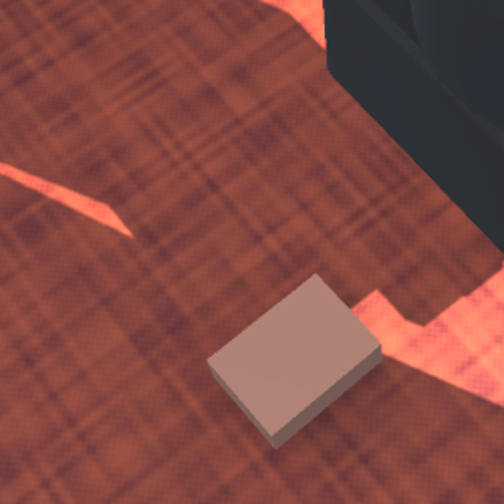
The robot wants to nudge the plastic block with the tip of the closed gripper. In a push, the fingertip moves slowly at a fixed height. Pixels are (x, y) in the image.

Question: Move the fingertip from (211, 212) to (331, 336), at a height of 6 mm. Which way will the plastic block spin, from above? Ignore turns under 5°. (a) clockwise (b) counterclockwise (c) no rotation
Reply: a
